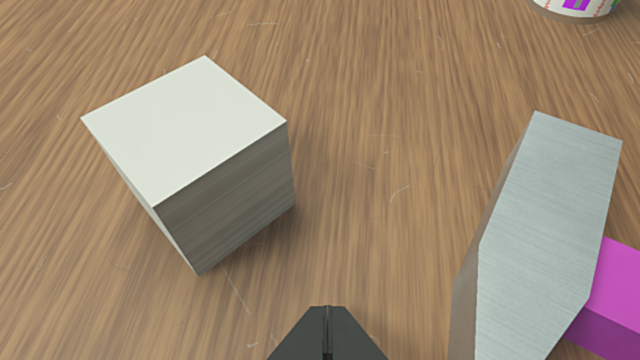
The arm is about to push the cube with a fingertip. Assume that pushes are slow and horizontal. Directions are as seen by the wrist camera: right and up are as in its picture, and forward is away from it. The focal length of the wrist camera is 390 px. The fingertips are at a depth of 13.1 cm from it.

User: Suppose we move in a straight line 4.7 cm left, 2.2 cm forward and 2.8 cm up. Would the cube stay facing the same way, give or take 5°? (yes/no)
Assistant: no
